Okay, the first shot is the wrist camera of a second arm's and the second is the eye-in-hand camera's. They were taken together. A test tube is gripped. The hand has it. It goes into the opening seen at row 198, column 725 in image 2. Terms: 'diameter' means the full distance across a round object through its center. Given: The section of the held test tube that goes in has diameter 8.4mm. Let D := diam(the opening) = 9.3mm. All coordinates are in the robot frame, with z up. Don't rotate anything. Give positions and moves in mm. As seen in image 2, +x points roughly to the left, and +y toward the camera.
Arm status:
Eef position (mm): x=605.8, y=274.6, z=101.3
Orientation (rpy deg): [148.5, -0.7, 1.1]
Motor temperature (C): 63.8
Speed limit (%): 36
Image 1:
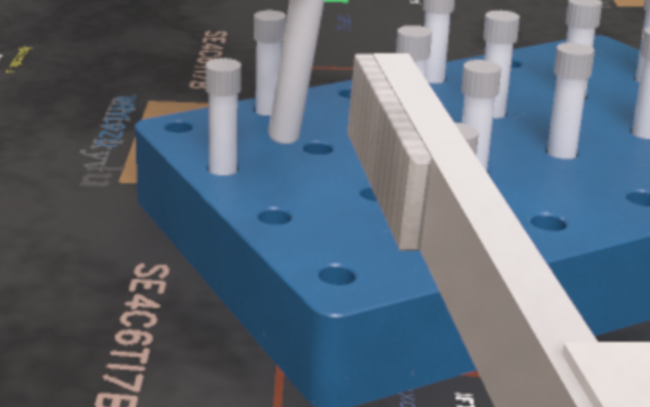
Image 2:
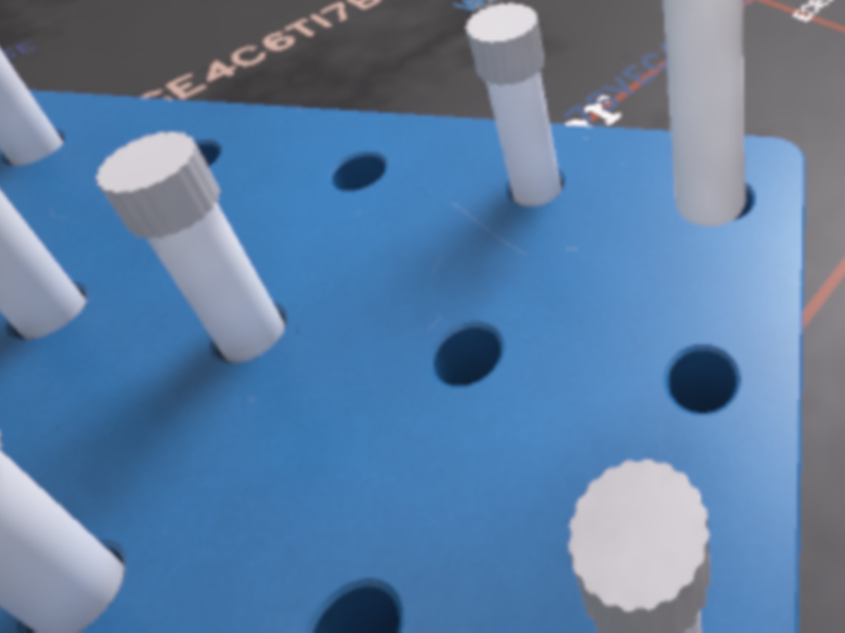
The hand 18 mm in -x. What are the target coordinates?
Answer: x=587.8, y=274.6, z=101.3

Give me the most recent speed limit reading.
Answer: 36%

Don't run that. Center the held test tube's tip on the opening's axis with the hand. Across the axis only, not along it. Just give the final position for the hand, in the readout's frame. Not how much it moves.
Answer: x=606.3, y=246.7, z=101.3
